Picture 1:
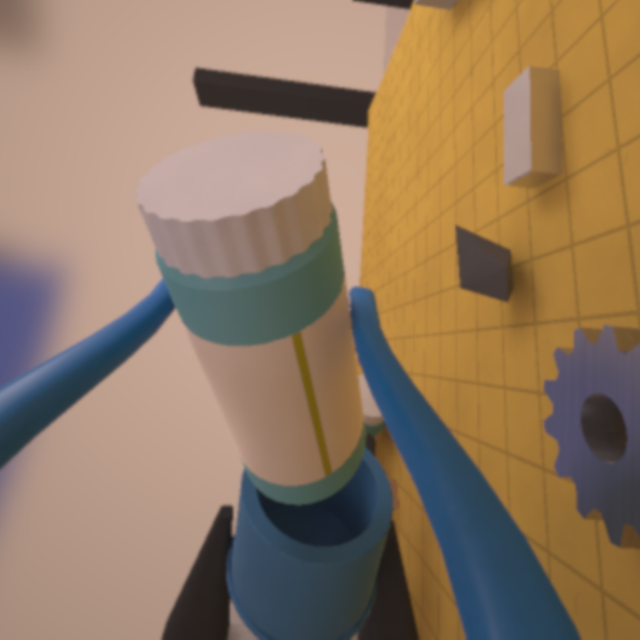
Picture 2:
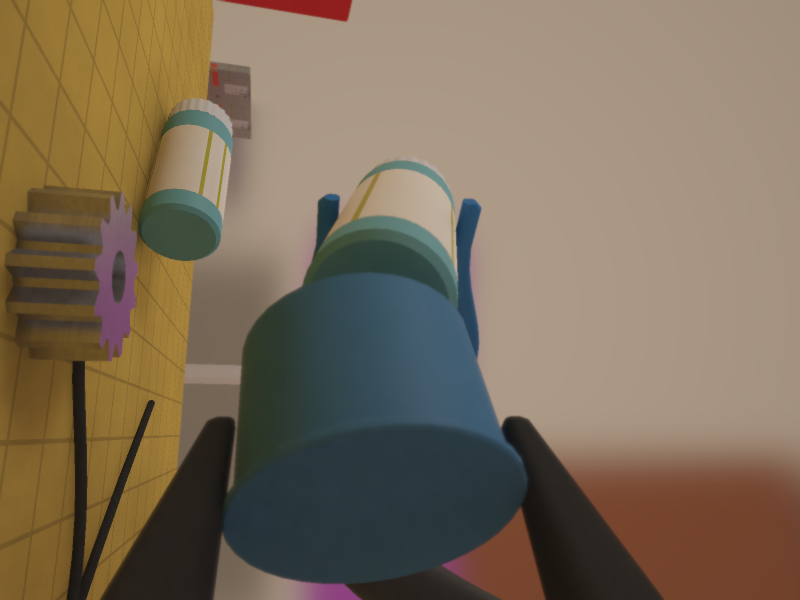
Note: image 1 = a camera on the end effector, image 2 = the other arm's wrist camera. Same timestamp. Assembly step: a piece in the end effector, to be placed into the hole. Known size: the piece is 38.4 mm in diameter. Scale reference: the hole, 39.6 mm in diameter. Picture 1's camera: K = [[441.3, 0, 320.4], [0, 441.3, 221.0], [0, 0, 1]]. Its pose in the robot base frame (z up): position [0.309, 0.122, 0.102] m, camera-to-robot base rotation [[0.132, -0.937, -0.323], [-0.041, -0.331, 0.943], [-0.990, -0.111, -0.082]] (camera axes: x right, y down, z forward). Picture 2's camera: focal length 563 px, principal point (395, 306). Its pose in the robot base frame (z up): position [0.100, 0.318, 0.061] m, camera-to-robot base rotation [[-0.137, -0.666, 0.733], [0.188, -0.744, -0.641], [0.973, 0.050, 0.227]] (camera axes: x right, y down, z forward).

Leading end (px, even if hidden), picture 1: (304, 440)
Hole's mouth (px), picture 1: (317, 483)
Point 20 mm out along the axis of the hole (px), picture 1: (327, 435)
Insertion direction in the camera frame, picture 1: [-0.15, 0.94, 0.32]
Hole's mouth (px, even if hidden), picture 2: (357, 359)
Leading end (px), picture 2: (378, 307)
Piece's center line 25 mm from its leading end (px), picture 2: (388, 269)
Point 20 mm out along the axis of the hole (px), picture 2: (349, 299)
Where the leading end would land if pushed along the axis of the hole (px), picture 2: (387, 355)
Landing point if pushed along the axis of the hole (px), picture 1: (298, 478)
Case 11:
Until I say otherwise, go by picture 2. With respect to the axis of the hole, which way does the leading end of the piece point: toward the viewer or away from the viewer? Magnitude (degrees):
18° toward
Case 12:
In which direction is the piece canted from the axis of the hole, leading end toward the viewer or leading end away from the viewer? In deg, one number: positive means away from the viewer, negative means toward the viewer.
-18
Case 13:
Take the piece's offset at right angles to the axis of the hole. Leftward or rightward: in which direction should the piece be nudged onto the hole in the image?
Leftward
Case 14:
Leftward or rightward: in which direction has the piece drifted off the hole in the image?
Rightward
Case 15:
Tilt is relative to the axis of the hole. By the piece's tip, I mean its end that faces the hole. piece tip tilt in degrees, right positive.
-12
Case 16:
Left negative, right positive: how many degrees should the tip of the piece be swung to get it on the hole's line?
12°
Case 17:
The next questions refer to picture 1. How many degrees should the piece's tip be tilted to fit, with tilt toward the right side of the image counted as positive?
-13°
